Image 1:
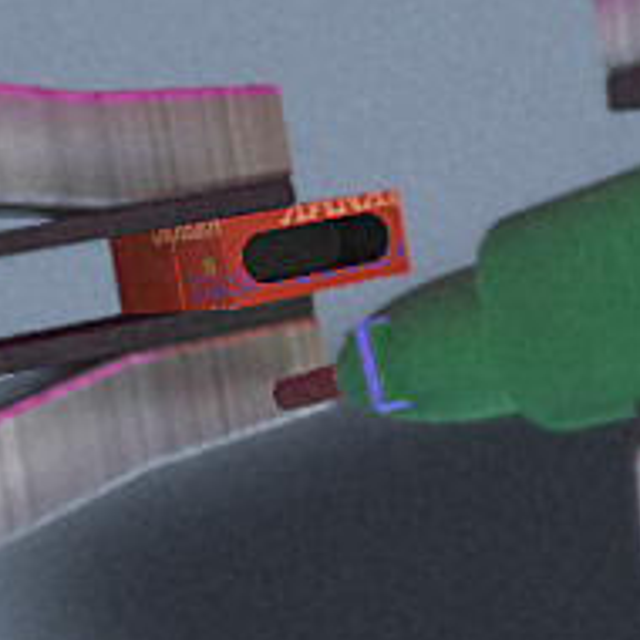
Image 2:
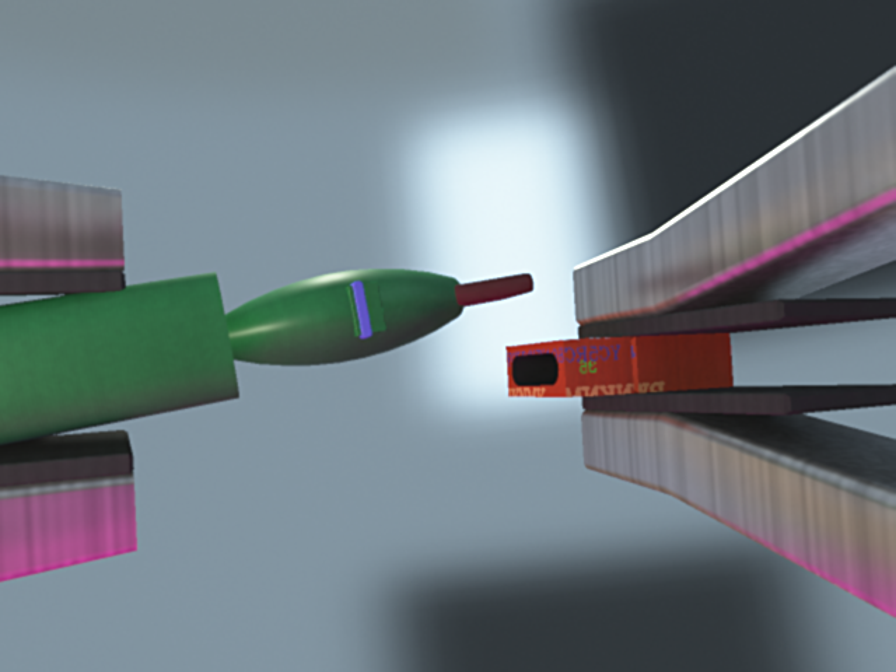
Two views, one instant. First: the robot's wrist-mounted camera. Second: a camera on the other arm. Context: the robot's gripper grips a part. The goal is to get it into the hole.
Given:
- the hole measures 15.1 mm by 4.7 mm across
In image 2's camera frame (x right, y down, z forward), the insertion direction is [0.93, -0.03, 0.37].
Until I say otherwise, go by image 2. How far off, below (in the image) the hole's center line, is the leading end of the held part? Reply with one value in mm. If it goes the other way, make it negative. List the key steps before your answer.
Tip at [517, 286], hole at [533, 370]
Gap along the axis ≈ 3.0 mm
Pushed straight in, it lands at [536, 286]
Its miss has a component of 83.7 px toward the top of the picture
Scale that way ≈ 6.86 px/mm
Offset = 83.7 / 6.86 = 12.2 mm
Final answer: -12.2

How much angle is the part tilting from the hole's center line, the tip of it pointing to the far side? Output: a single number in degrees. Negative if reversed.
-5

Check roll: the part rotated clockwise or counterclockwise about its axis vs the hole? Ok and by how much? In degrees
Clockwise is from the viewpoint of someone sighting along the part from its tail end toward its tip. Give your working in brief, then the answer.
Across its tip, its midline runs from [515, 277] to [519, 295]
Matched to the hole, that would run from [515, 277] to [519, 295]
So it's rolled about 0°
Final answer: 0°

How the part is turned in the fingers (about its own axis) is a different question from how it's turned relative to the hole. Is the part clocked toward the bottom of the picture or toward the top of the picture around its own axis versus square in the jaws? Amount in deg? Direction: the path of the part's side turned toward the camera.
up, 5°

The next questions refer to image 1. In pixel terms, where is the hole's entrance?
[317, 247]

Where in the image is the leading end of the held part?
[333, 384]

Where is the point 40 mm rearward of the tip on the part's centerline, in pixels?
[610, 304]

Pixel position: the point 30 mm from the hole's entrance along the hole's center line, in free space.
[488, 229]

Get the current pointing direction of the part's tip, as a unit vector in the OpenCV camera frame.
[-0.50, 0.22, 0.84]

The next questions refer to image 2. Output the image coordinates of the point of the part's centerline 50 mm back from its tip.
[154, 350]

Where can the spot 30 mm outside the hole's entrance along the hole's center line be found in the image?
[333, 380]

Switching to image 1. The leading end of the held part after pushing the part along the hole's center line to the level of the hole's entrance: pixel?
[318, 383]
